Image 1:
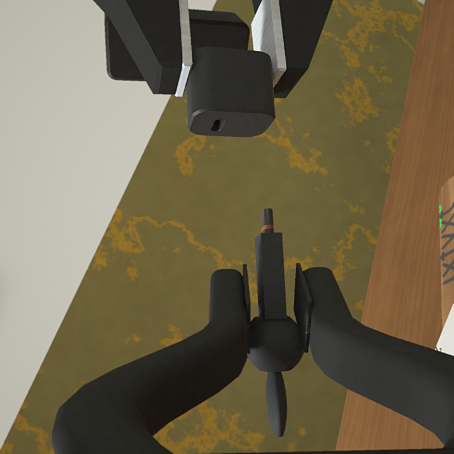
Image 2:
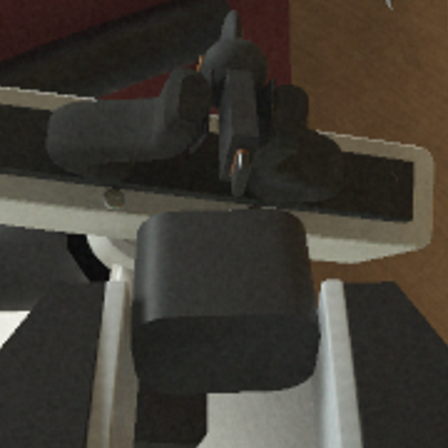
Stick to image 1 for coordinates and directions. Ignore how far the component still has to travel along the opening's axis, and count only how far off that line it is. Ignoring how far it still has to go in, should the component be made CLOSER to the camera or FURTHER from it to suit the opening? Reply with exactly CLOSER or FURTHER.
FURTHER
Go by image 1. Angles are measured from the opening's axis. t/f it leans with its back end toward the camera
false
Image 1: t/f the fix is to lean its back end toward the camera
true
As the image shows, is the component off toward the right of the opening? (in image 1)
Yes
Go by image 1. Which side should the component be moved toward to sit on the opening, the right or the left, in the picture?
left
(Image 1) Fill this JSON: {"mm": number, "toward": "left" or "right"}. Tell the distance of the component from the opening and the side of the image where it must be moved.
{"mm": 10, "toward": "left"}
